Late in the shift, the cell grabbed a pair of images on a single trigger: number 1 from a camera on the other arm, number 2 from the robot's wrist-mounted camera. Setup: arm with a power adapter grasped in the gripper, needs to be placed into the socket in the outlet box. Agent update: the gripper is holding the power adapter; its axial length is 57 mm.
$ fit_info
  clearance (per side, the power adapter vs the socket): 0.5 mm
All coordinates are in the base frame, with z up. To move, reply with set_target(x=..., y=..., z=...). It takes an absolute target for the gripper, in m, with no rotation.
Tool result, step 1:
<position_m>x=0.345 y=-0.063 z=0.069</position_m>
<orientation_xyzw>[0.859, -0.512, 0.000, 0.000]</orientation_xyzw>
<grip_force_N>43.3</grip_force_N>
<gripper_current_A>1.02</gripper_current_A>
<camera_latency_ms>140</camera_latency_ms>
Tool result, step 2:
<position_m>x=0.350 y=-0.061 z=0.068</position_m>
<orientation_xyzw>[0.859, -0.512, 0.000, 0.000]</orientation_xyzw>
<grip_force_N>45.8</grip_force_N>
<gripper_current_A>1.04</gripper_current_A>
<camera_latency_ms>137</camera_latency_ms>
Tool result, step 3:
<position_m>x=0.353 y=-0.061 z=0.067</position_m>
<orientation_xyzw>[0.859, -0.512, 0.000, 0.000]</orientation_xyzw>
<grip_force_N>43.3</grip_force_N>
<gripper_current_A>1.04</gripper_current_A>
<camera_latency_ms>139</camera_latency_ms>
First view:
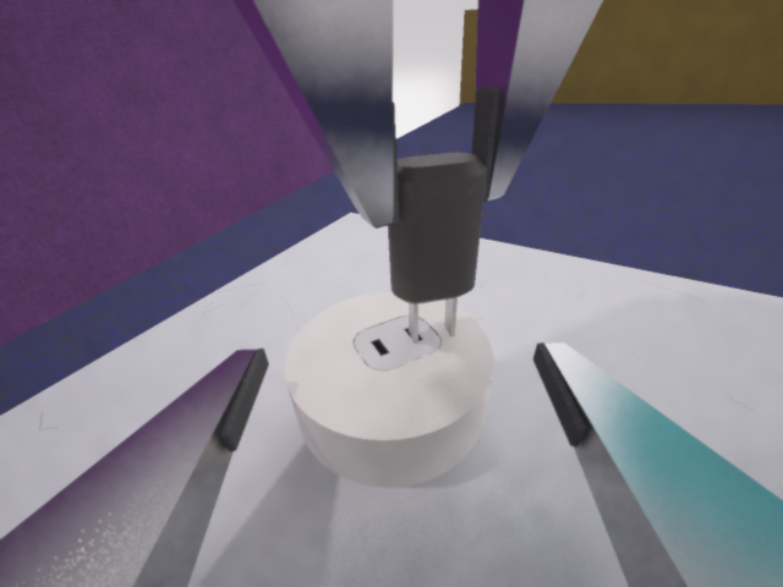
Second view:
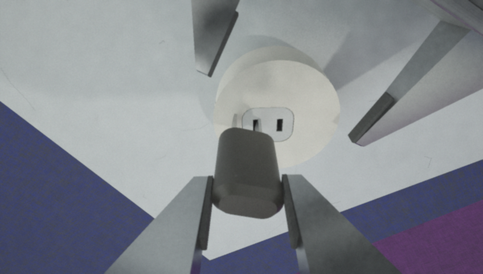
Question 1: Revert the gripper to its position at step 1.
set_target(x=0.345, y=-0.063, z=0.069)
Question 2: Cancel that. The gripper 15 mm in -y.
set_target(x=0.353, y=-0.076, z=0.067)
